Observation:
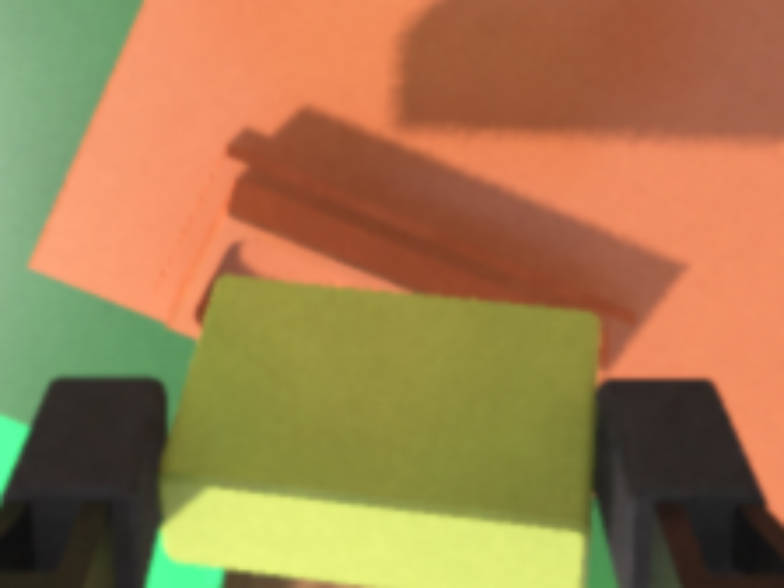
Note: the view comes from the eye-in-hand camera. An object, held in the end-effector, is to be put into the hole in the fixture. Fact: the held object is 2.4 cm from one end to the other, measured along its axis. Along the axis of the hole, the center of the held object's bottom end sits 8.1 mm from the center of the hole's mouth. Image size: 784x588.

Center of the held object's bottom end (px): (405, 332)
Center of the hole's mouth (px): (384, 349)
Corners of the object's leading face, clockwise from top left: (222, 274), (594, 312), (587, 390), (229, 351)
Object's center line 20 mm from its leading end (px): (374, 510)
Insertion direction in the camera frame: [0.13, -0.53, 0.84]
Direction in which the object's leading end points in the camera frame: [0.16, -0.56, 0.81]
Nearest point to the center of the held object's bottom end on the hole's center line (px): (375, 409)
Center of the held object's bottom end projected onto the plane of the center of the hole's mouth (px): (413, 273)
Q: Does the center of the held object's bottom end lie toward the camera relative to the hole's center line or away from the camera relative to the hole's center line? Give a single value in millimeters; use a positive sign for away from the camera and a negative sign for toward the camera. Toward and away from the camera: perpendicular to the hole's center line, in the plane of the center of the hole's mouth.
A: -10.7
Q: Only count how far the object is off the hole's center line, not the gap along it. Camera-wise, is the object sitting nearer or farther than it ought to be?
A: nearer
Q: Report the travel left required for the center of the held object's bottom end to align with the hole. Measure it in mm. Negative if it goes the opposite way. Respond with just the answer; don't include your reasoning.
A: 1.8
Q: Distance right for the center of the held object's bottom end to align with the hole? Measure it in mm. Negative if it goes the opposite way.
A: -1.8
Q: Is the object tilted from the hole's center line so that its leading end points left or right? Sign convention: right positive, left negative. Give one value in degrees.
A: 2
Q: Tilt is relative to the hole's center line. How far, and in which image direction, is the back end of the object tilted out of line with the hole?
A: 2° to the left
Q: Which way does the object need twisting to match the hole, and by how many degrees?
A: Clockwise, 24°
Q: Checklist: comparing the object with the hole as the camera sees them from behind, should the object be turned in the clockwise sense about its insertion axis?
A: Yes
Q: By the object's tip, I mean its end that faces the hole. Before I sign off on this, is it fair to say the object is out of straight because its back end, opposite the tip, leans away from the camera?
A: Yes
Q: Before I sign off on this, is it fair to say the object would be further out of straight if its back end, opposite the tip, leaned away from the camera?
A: Yes
